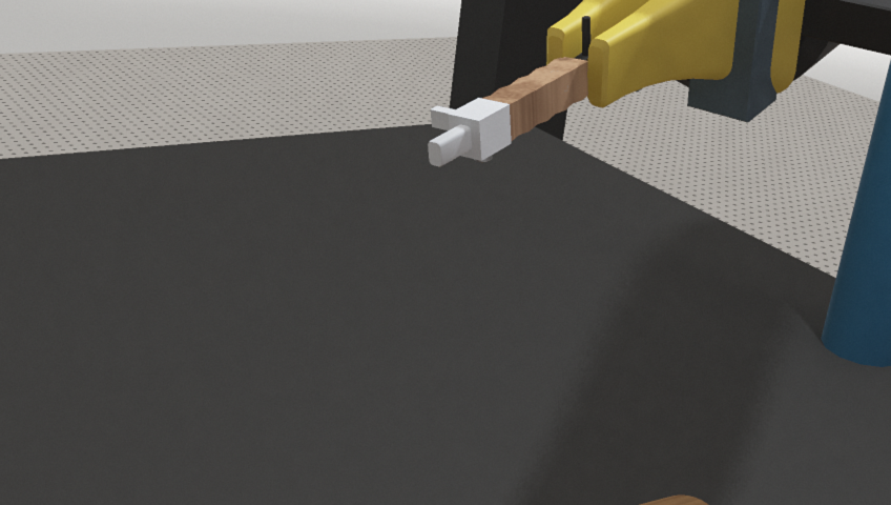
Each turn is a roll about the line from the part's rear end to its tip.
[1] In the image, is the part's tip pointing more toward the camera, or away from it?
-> toward
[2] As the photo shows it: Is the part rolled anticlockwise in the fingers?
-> yes
